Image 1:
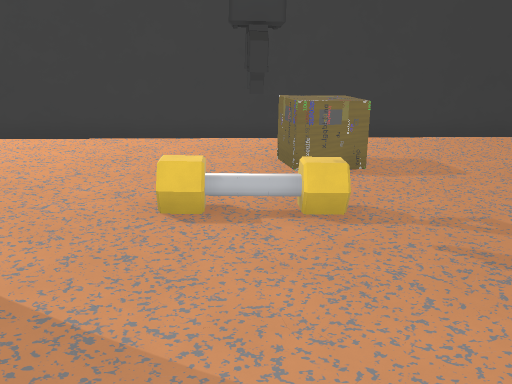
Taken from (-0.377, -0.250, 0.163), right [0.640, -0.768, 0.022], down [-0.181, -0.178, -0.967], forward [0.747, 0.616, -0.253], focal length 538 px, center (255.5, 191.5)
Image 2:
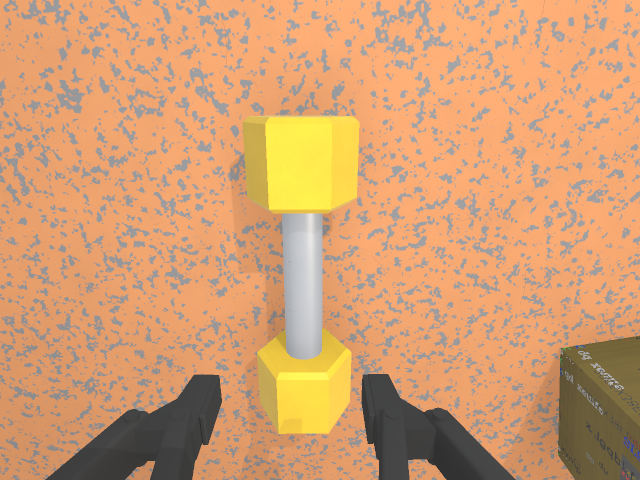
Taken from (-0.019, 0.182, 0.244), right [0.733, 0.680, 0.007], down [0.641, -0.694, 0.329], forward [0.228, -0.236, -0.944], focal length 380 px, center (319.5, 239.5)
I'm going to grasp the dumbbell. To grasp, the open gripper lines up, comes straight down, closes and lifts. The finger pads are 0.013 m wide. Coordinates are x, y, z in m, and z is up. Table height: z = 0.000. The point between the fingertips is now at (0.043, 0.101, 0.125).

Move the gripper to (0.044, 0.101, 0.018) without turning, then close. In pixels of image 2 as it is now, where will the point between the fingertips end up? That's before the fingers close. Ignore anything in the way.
(303, 274)

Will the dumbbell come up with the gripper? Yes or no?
Yes

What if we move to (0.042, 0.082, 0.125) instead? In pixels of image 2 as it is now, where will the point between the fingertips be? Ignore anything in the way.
(257, 415)

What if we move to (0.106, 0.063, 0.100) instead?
(338, 469)

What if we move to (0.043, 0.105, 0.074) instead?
(303, 314)

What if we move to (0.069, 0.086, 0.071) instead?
(315, 362)
